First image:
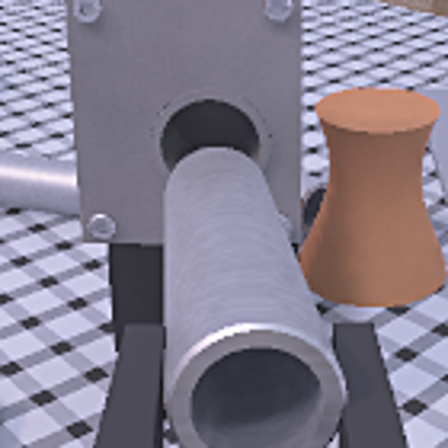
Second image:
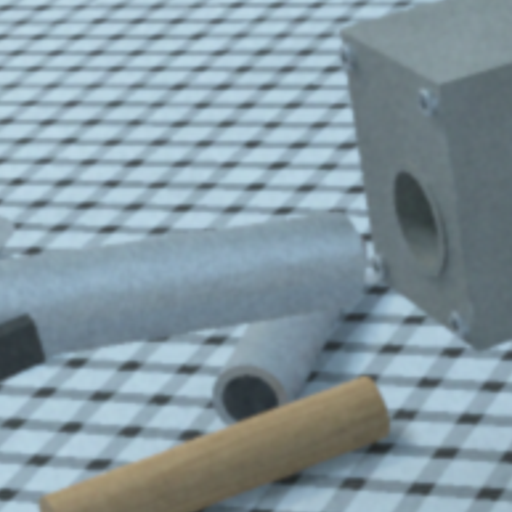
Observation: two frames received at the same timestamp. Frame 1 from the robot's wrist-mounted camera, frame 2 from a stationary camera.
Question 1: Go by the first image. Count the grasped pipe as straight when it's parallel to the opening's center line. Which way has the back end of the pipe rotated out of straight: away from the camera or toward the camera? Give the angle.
Toward the camera, 11°

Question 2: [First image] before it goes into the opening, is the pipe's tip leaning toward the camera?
no

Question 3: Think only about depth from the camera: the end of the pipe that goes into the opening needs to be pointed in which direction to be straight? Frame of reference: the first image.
Toward the camera

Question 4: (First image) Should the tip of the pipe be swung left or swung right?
It should be swung right.

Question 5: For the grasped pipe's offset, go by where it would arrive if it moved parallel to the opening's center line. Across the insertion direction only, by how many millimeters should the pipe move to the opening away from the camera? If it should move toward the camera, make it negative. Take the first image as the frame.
-2.7 mm

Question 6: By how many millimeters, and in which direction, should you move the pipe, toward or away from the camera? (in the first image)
2.7 mm toward the camera

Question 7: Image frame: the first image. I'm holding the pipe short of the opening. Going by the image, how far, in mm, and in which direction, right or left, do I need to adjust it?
2.5 mm, left

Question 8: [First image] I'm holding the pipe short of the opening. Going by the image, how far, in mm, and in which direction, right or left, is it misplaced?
2.5 mm, right

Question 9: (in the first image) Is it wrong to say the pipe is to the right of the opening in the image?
No
